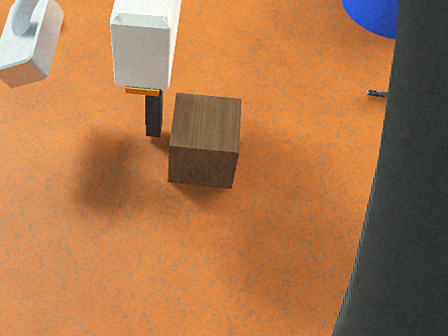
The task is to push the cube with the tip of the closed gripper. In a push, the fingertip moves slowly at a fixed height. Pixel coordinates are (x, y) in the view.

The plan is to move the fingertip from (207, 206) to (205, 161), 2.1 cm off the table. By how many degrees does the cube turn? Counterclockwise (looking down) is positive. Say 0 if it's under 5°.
0
